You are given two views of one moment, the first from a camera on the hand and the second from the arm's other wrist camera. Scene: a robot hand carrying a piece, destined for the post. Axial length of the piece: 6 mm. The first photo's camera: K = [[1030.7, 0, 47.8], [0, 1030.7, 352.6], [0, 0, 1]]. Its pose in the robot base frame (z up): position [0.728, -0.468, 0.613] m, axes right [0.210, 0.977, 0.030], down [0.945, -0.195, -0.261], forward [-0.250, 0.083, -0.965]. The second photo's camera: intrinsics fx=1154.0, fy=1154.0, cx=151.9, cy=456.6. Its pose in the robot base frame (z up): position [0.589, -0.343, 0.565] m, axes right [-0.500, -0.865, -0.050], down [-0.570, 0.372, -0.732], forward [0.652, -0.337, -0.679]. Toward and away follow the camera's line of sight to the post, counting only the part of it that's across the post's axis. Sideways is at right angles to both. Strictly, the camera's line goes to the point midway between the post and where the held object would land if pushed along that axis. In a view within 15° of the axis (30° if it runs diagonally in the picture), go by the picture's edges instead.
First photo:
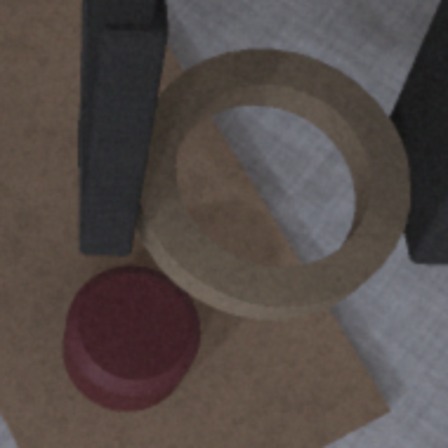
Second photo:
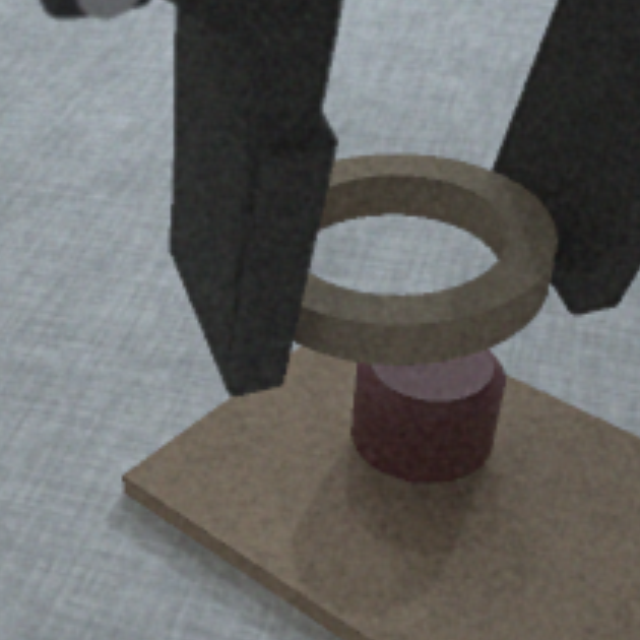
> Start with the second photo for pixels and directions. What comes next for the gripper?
Swing the piece's upper end 2° right, pivoting on its leading end. Shift the piece 6.6 mm right and 17.2 mm to the far side. Then slide it straight on.
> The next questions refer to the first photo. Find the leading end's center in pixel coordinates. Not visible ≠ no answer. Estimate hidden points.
[261, 191]
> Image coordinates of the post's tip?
[134, 325]
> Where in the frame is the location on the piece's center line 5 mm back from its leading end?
[272, 176]
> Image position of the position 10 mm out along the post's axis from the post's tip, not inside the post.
[142, 306]
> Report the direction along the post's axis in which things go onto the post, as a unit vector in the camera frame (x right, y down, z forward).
[-0.03, 0.26, 0.96]
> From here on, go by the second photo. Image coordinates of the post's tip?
[431, 362]
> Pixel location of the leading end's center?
[392, 272]
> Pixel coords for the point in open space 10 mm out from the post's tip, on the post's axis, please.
[440, 306]
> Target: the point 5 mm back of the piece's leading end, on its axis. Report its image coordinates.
[394, 237]
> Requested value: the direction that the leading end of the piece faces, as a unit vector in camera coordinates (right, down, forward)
[0.09, 0.73, 0.68]
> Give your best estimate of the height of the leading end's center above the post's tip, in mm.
26.3
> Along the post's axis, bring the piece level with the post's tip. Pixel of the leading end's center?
[374, 433]
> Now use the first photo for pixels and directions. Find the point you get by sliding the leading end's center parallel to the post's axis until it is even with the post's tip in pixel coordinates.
[224, 259]
